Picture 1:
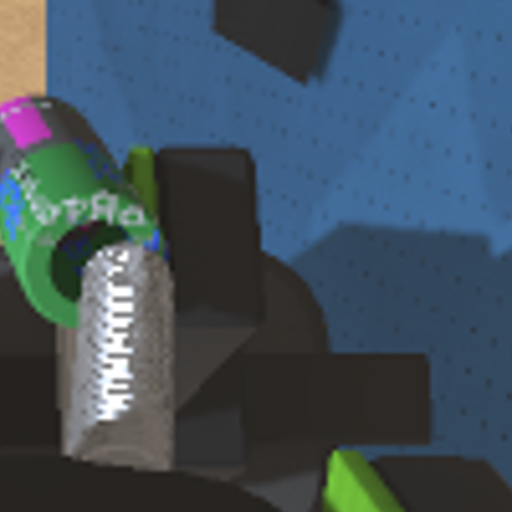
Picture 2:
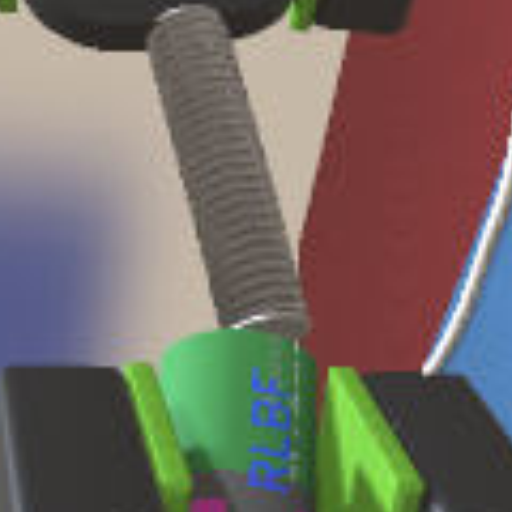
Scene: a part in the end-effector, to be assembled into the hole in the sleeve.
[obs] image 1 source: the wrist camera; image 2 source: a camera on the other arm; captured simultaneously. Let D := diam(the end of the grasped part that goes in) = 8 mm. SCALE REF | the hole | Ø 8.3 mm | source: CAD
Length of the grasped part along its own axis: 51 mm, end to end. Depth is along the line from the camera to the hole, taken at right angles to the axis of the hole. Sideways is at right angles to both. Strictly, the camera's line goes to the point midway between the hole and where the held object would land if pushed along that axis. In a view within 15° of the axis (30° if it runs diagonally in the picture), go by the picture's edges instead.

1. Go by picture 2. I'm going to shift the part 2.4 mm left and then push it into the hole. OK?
Not yet. Swing the part's tail end 14° right and 6° farther from the camera, pivoting on its tip. Then make that move, and push it straight in.
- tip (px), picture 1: [127, 281]
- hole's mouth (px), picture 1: [95, 264]
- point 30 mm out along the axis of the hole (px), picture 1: [190, 439]
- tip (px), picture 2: [268, 336]
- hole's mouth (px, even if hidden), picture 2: [239, 363]
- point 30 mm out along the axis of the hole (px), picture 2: [243, 77]
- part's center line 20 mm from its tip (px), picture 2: [214, 133]
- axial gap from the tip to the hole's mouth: 2.6 mm
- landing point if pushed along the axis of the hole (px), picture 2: [267, 364]
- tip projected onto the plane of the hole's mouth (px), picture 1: [120, 268]
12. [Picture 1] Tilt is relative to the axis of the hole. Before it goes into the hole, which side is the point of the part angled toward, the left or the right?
It's angled toward the right.
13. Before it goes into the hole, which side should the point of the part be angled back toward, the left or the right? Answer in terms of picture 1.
It should be angled back toward the left.
